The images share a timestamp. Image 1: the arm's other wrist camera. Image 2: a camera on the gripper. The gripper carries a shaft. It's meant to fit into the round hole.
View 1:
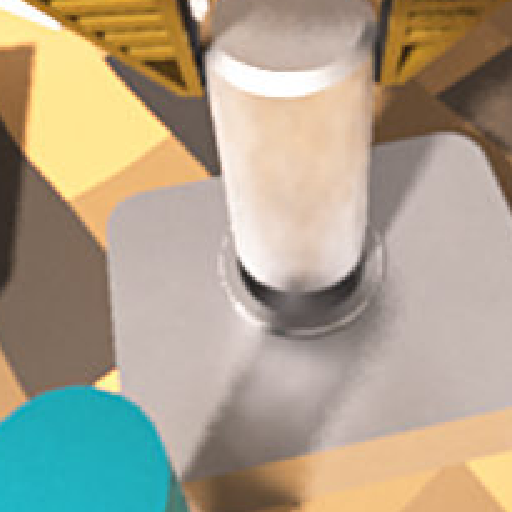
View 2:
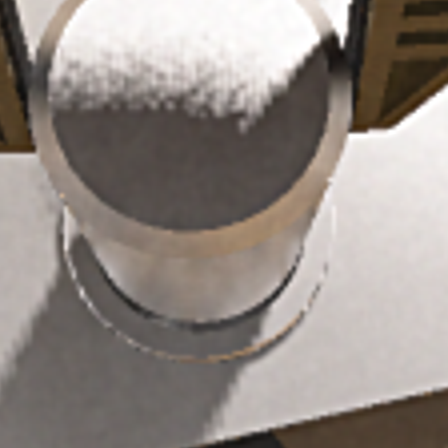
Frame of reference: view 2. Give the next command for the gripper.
It's lined up and straight, so push it straight in.
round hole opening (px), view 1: [301, 256]
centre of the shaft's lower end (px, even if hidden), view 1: [300, 238]
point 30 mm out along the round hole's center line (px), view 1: [296, 181]
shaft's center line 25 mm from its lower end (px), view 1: [296, 172]
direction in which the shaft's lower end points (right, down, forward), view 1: [0.04, 0.63, 0.78]
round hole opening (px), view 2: [198, 223]
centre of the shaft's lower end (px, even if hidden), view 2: [198, 214]
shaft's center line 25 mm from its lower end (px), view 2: [195, 179]
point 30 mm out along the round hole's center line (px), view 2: [196, 183]
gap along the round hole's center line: 8 mm
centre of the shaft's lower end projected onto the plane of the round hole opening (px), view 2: [198, 224]
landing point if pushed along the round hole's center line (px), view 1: [301, 256]
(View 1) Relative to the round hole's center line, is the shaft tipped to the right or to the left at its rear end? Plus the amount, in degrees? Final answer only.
0°
